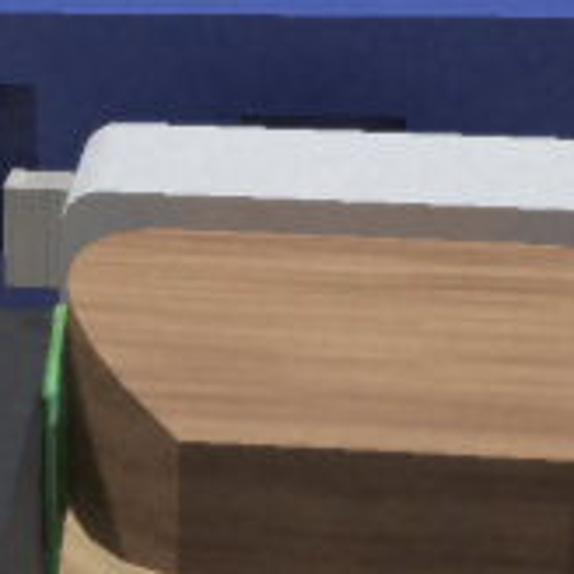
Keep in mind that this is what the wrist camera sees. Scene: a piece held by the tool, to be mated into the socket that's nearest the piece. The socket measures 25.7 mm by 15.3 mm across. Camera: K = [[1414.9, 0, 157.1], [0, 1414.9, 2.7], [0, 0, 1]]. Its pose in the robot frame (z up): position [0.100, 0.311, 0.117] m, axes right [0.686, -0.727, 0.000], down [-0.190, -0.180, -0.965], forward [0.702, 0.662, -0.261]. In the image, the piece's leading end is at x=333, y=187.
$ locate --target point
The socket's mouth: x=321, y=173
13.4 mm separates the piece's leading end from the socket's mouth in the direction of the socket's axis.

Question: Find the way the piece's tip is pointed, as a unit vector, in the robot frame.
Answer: [0.78, 0.63, -0.01]
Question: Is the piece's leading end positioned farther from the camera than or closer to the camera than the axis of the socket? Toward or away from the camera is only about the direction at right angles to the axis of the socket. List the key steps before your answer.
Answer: Tip at x=333, y=187, socket at x=321, y=173
Gap along the axis ≈ 13.4 mm
Pushed straight in, it lands at x=323, y=145
Its miss has a component of 26.8 px closer to the camera
Scale that way ≈ 7.51 px/mm
Offset = 26.8 / 7.51 = 3.6 mm
Final answer: Closer
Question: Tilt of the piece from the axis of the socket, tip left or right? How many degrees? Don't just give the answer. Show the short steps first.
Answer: Tip at x=333, y=187
50 mm back along its center line: x=360, y=422
If it were straight, that would be at x=389, y=426
The difference has a component of 27.1 px left
At about 12.39 px/mm, that's 27.1 / 12.39 = 2.2 mm
Its back end leans asin(2.2 / 50) = 3° that way, so its tip points right
Final answer: Right, 3°
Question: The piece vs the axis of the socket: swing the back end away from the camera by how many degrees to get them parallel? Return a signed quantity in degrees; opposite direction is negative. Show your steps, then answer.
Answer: Tip at x=333, y=187
50 mm back along its center line: x=360, y=422
If it were straight, that would be at x=389, y=426
The difference has a component of 9.1 px closer to the camera
At about 10.97 px/mm, that's 9.1 / 10.97 = 0.8 mm
Its back end leans asin(0.8 / 50) = 1° that way, so its tip points farther from the camera
Final answer: 1
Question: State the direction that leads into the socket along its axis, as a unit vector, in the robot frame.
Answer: [0.75, 0.67, 0.00]
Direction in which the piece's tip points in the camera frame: [0.08, -0.26, 0.96]
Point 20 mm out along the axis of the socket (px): x=336, y=241
